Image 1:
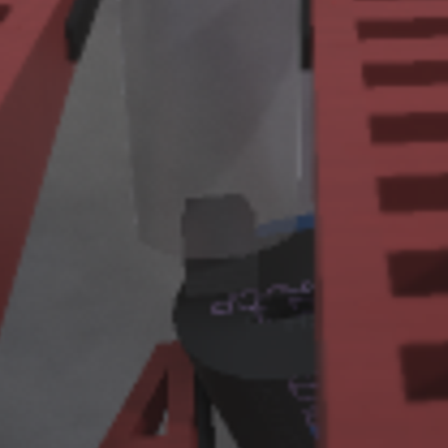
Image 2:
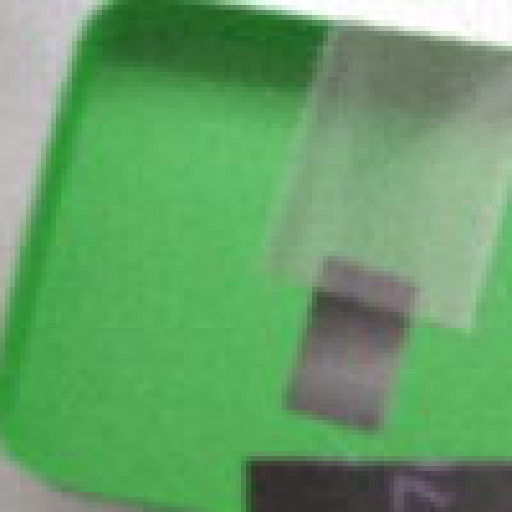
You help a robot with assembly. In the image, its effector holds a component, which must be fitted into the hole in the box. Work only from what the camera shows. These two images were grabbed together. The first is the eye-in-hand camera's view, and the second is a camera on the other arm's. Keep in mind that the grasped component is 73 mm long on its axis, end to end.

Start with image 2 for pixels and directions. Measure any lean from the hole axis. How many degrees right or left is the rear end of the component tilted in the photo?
15° right.

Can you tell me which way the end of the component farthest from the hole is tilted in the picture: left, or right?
Right

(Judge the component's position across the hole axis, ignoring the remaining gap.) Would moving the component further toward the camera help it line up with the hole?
Yes

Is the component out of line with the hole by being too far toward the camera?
No

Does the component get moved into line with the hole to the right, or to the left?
right

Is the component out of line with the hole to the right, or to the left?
left

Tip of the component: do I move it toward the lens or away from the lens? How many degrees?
Toward the lens, 3°

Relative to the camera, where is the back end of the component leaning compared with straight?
Toward the camera

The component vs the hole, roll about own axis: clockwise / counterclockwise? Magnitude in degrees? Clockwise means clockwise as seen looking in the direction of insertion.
counterclockwise, 13°

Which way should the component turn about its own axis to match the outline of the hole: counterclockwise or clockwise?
clockwise

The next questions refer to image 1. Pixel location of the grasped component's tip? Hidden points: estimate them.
(219, 283)

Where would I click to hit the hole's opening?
(285, 305)

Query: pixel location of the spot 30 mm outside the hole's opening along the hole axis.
(211, 127)

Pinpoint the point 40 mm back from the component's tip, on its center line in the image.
(209, 25)

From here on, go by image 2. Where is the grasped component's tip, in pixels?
(328, 421)

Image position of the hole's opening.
(409, 461)

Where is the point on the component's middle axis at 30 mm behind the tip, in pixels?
(421, 96)

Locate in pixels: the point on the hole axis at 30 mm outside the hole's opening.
(412, 113)

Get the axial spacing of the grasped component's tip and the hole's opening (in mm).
3.2 mm

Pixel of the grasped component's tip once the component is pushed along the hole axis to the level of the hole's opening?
(327, 459)

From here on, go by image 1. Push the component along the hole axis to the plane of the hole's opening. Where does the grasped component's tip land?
(227, 300)
